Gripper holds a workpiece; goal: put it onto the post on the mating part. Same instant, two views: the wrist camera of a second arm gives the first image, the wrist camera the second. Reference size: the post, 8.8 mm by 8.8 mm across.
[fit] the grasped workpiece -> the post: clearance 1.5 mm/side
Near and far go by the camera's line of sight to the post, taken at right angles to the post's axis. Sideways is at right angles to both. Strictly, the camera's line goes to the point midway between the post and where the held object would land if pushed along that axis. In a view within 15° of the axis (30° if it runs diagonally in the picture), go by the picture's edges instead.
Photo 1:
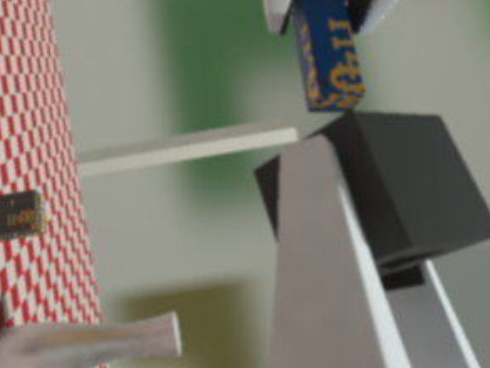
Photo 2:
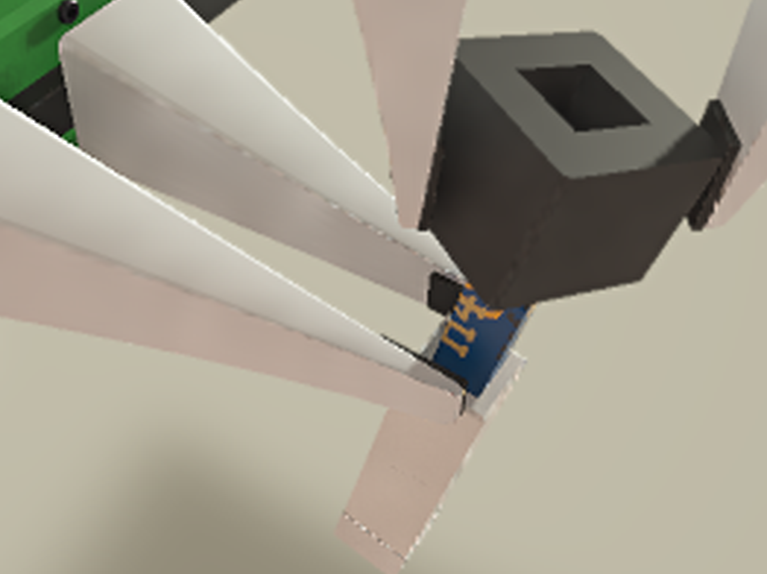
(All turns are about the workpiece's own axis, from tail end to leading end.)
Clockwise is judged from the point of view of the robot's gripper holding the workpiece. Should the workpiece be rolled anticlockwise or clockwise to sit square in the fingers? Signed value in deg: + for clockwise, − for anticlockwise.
+24.2
